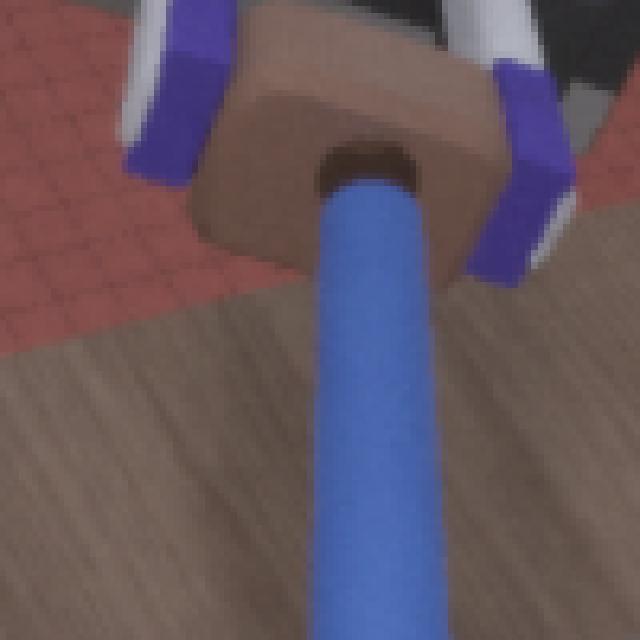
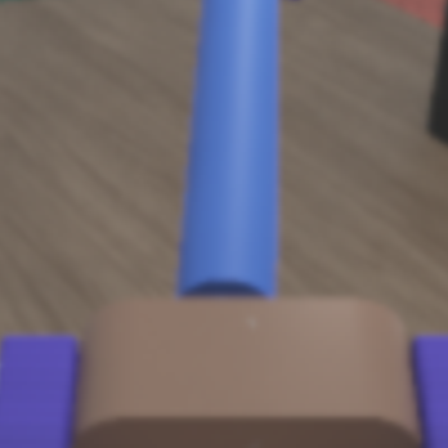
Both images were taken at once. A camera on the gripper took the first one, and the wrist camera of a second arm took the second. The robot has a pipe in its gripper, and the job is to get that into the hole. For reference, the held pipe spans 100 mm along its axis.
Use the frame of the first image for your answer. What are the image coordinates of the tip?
[371, 226]
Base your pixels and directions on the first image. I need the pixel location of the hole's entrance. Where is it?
[368, 181]
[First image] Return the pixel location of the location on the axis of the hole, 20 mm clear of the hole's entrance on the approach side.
[374, 280]
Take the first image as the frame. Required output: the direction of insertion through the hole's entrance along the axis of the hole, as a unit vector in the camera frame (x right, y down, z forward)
[-0.01, -0.74, 0.67]
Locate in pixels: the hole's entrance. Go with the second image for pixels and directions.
[231, 351]
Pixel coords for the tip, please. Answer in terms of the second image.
[225, 314]
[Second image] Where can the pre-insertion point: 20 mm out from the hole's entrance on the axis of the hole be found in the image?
[230, 229]
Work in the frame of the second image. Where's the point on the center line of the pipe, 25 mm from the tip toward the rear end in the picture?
[232, 170]
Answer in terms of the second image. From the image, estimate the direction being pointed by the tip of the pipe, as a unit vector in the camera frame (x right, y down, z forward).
[-0.04, 0.73, -0.68]
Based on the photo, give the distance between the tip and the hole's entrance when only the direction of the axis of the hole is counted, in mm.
7.0
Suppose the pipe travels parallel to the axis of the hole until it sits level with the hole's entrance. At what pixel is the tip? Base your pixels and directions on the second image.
[225, 360]
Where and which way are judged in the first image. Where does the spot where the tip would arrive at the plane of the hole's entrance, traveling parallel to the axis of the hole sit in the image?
[369, 193]
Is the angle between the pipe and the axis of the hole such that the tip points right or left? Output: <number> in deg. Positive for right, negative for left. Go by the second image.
-2
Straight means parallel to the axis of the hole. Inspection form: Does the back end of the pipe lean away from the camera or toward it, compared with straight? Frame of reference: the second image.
The back end leans 2° toward the camera.
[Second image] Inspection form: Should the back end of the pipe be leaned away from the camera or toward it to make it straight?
The back end should be leaned 2° away from the camera.
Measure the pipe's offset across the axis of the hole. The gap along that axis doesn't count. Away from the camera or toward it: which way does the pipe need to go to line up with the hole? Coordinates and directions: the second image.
toward
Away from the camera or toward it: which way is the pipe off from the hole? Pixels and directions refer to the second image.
away
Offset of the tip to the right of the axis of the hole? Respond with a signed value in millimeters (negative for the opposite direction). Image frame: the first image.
0.0
